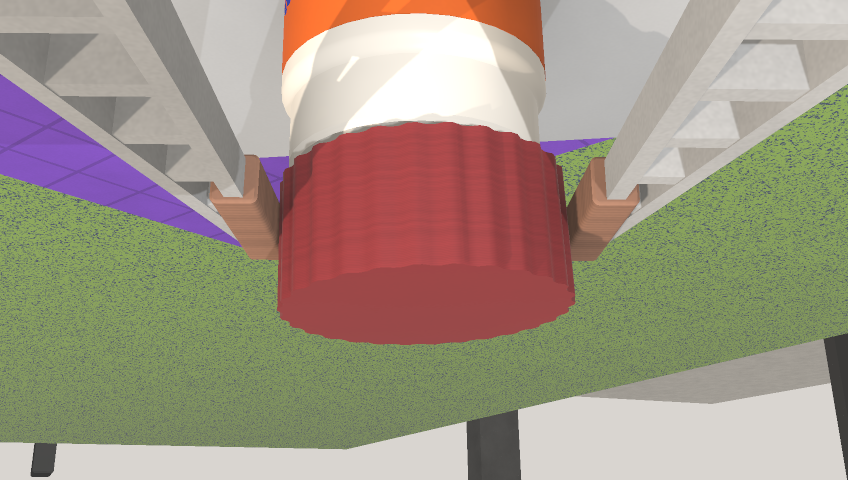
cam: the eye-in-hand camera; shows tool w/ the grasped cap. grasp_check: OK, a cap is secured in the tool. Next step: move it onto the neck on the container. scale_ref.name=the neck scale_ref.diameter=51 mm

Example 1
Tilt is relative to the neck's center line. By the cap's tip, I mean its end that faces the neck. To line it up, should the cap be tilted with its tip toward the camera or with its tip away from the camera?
Tilt it 2° with its tip toward the camera.
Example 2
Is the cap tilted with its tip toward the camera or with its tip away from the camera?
It's tilted 2° with its tip away from the camera.
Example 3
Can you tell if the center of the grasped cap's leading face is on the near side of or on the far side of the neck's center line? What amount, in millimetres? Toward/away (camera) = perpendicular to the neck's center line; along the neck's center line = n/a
Far side, 0.3 mm
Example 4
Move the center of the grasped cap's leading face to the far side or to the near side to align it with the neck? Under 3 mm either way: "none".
none
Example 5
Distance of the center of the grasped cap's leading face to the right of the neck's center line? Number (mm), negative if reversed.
+1.4
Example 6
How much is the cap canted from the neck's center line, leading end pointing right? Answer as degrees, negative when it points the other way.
-1
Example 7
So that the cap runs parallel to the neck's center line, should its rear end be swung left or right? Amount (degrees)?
Left, 1°
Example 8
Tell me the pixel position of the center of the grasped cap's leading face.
(422, 189)
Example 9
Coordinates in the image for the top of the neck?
(415, 175)
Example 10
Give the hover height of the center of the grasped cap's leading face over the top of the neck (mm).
2.8 mm
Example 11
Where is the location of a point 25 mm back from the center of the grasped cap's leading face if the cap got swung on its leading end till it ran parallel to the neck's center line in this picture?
(424, 309)
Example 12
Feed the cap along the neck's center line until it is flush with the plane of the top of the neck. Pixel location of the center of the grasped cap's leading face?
(421, 176)
